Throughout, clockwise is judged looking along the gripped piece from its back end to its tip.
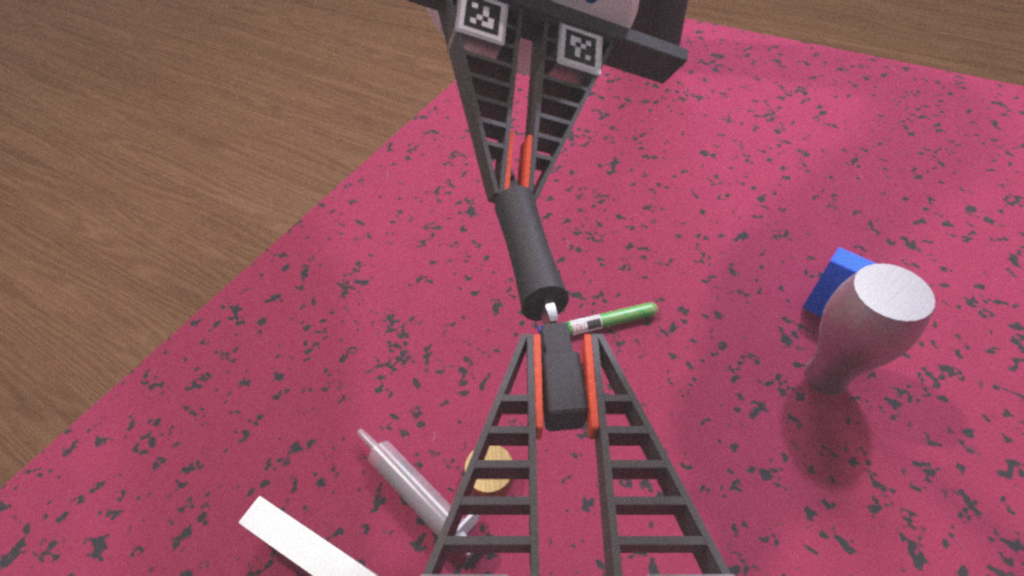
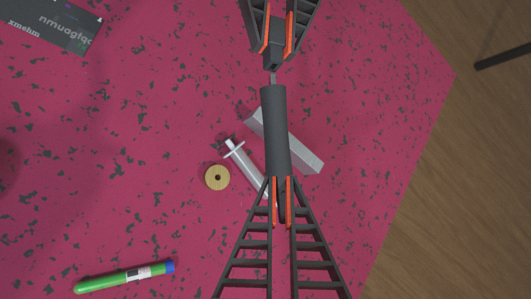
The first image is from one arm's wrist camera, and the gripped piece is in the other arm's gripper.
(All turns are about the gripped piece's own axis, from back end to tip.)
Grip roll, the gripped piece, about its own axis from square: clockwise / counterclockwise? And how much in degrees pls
Clockwise, 8 degrees
